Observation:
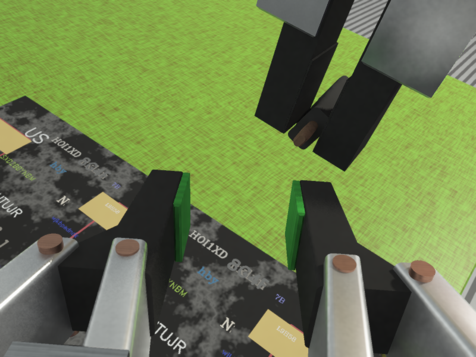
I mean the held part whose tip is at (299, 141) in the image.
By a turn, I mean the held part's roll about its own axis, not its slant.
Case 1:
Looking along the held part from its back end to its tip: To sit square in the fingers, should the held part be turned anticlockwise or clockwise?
Clockwise

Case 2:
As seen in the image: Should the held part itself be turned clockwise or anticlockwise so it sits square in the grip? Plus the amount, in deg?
Anticlockwise, 19°

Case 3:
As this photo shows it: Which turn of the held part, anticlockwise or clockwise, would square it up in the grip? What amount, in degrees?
Anticlockwise, 19°

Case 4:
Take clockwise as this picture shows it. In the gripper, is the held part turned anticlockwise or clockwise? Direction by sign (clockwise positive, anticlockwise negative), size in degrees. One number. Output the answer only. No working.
+19
